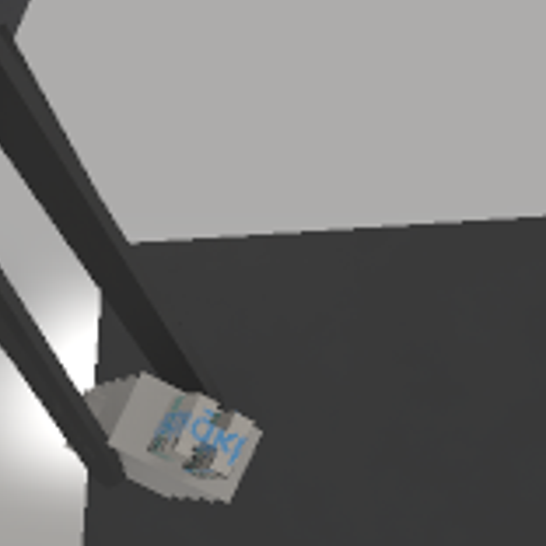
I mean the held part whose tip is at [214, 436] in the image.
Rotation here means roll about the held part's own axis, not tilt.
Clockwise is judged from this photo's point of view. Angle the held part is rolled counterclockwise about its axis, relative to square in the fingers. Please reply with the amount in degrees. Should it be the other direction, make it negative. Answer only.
+32
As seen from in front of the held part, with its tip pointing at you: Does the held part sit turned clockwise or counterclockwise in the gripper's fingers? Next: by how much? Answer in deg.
Counterclockwise, 32°
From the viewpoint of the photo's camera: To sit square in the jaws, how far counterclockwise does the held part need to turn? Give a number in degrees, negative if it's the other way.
-32
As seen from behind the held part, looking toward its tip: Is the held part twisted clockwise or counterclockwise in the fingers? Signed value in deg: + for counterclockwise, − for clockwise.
-32
